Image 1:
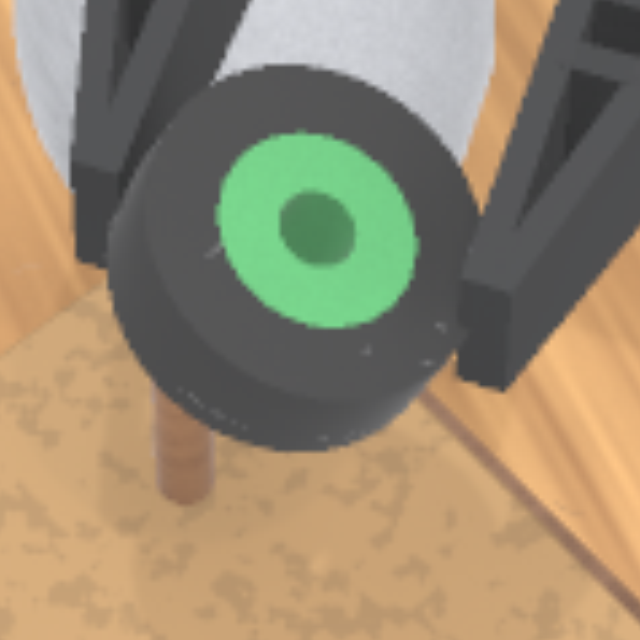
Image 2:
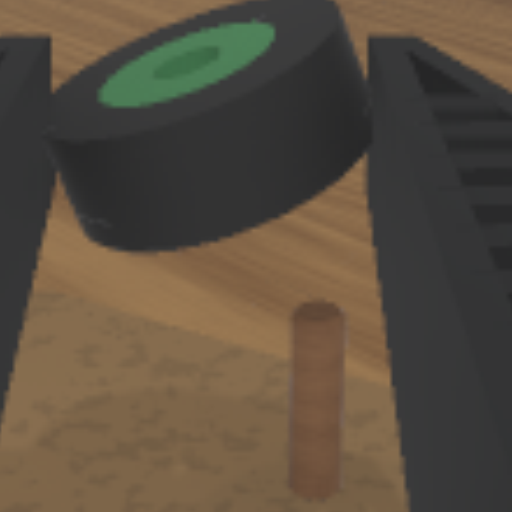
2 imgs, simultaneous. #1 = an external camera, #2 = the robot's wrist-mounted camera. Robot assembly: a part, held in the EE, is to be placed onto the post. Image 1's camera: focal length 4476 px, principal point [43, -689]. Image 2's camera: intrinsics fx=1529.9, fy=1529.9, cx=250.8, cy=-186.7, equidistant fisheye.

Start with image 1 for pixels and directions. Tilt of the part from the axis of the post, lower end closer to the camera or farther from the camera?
Farther

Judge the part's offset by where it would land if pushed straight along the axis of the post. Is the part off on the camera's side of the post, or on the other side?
the camera's side

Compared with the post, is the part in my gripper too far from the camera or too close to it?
It's too close to the camera.

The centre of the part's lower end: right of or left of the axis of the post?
Right

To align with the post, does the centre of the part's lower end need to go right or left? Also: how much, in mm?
9 mm left

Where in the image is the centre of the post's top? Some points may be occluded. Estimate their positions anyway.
[180, 355]

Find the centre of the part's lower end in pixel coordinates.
[272, 286]

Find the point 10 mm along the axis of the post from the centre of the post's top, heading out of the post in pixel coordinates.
[178, 300]

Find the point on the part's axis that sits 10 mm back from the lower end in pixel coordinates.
[306, 243]

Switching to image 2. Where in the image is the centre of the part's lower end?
[231, 173]

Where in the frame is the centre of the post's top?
[318, 310]

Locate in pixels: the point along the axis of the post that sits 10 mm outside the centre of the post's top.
[319, 229]

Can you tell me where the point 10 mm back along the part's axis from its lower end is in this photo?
[197, 90]

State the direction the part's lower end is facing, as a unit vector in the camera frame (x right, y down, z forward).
[0.34, 0.93, 0.15]

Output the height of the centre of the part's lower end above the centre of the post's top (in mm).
17

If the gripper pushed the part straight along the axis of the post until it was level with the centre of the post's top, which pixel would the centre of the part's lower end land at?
[231, 313]

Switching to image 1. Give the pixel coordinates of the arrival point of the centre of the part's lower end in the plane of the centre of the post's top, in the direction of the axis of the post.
[273, 379]
